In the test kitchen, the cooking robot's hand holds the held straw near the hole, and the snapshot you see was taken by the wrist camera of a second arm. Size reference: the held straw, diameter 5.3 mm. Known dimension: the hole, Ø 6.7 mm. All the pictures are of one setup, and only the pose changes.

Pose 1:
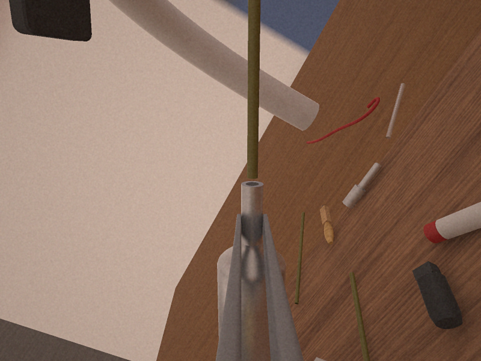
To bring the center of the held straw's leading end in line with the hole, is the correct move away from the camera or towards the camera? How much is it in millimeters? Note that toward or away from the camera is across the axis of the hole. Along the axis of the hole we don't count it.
0 mm
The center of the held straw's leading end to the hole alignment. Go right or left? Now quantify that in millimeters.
0 mm
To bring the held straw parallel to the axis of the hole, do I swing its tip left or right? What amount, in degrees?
0.0°
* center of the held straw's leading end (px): (252, 177)
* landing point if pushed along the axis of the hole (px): (252, 183)
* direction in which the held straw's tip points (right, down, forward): [0.00, 0.96, 0.26]

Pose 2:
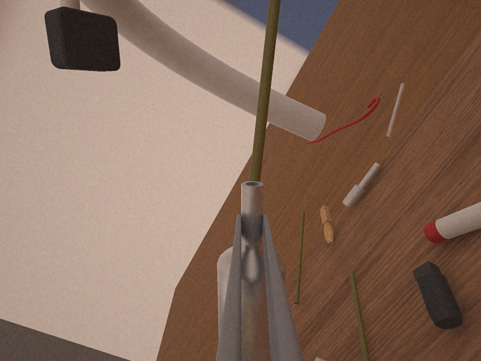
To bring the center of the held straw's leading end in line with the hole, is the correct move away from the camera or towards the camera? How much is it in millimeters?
1 mm away
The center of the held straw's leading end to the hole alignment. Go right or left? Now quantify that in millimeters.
1 mm left
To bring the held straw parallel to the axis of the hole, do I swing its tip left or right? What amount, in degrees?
5.6° right
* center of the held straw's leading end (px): (254, 180)
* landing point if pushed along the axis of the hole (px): (254, 184)
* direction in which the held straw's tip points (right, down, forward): [-0.11, 0.99, 0.11]

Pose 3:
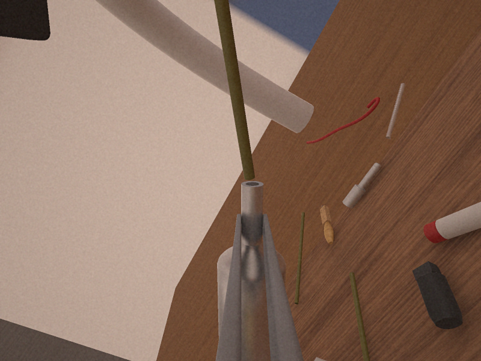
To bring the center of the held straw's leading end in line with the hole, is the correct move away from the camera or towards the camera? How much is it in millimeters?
1 mm away
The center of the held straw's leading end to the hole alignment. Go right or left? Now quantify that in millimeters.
1 mm right
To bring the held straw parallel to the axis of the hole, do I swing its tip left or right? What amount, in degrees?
8.5° left
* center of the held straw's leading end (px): (249, 177)
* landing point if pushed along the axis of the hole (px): (249, 184)
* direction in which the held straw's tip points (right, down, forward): [0.15, 0.87, 0.46]

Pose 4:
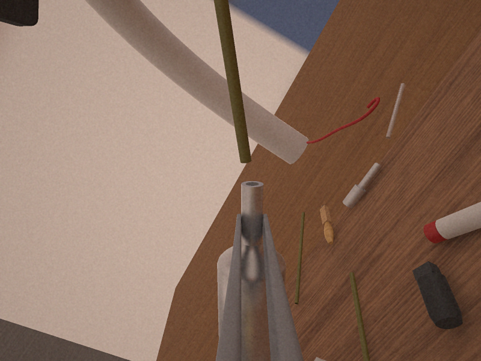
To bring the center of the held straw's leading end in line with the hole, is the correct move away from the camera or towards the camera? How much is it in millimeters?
5 mm away
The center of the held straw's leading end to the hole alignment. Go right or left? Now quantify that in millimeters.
3 mm right
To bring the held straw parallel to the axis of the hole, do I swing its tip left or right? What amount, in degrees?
8.2° left
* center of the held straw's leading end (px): (245, 161)
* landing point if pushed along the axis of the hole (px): (245, 186)
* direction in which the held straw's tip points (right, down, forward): [0.15, 0.88, 0.46]

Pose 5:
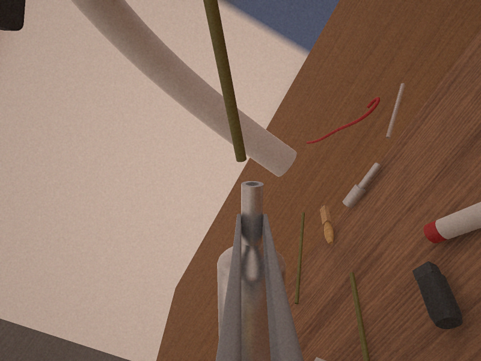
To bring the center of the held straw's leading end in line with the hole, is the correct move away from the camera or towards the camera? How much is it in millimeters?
7 mm towards
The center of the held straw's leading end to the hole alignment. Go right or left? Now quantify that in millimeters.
6 mm right
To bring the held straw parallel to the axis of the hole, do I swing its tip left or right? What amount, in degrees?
9.4° left
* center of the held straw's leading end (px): (241, 159)
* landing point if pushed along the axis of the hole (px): (241, 180)
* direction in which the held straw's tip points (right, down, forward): [0.17, 0.82, 0.55]
